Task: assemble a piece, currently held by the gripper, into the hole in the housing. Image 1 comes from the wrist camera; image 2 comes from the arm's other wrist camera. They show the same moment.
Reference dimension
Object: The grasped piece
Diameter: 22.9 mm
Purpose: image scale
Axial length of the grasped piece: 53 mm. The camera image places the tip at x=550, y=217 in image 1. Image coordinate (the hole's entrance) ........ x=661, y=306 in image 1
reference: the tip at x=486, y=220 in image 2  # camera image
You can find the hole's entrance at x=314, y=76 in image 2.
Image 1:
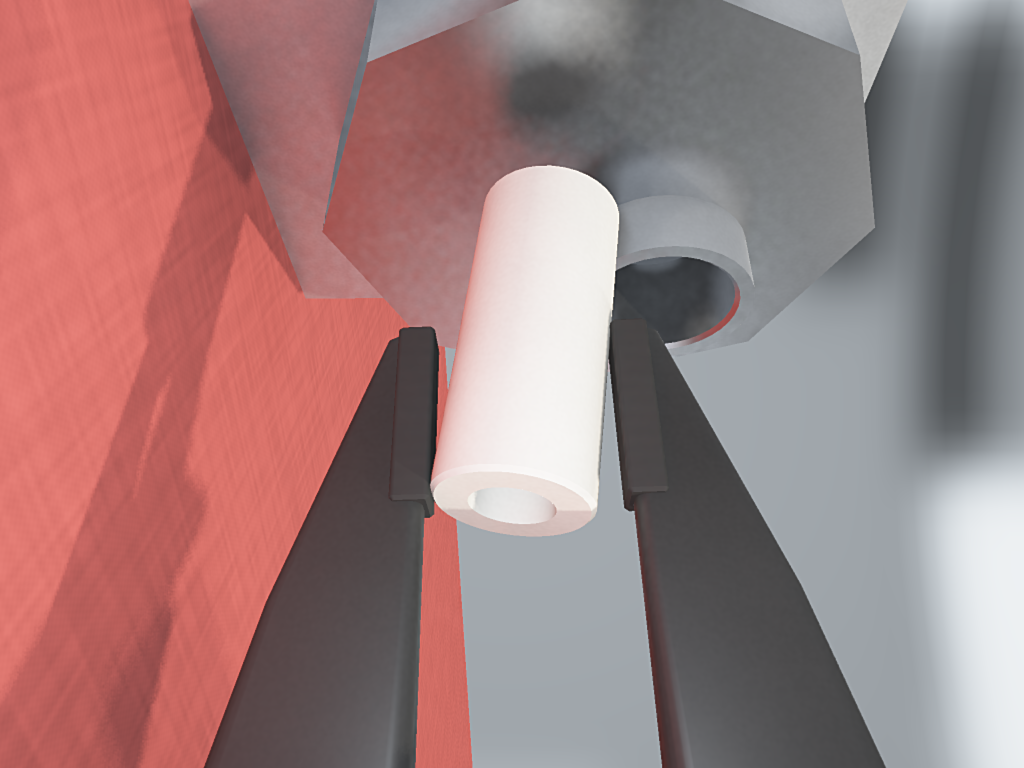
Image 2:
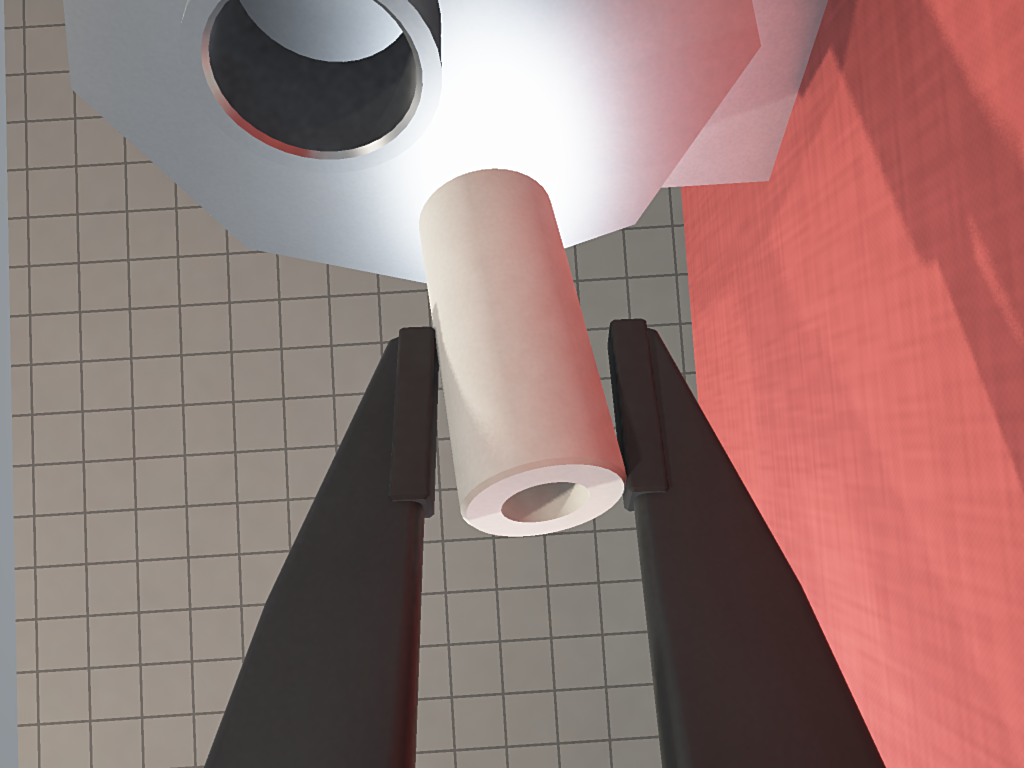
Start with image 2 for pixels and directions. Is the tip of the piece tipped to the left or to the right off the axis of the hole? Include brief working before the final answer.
Tip at x=486, y=220
50 mm back along its center line: x=541, y=483
If it were straight, that would be at x=501, y=489
The difference has a component of 39.1 px to the right
At about 7.25 px/mm, that's 39.1 / 7.25 = 5.4 mm
Its tail end leans asin(5.4 / 50) = 6° that way, so its tip points to the left
Answer: left
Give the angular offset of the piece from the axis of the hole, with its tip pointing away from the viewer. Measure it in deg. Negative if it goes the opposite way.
1
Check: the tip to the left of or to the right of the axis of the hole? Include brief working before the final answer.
Tip at x=486, y=220, hole at x=314, y=76
Gap along the axis ≈ 2.5 mm
Pushed straight in, it lands at x=485, y=210
Its miss has a component of 171.1 px to the right
Scale that way ≈ 6.46 px/mm
Offset = 171.1 / 6.46 = 26.5 mm
Answer: right
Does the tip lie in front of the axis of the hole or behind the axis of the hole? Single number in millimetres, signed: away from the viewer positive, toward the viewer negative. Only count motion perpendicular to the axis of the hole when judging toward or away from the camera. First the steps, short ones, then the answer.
Image 2: tip at x=486, y=220, hole at x=314, y=76
Image 1: tip at x=550, y=217, hole at x=661, y=306
Let g be the gap along the axis, d the offset away from image 2's camera, and s the offset to the right in image 2
s ≈ 26.5 mm
In image 2 it looks 17.1 mm out along the axis: 0.61 g + 0.78 d - 0.14 s = 17.1
In image 1 it looks -17.3 mm out along the axis: 0.8 g - 0.57 d - 0.2 s = -17.3
Solving: g = 2.6 mm, d = 24.7 mm
Answer: 24.7
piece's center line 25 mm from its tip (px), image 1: x=534, y=337
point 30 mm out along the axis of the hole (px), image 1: x=675, y=439
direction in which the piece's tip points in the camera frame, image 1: [0.13, -0.85, 0.51]
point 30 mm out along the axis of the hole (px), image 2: x=297, y=234
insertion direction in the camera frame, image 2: [-0.06, -0.85, 0.53]
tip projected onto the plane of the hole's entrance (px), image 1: x=550, y=206
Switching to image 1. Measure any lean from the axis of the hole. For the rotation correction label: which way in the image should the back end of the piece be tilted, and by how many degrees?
Right, 6°
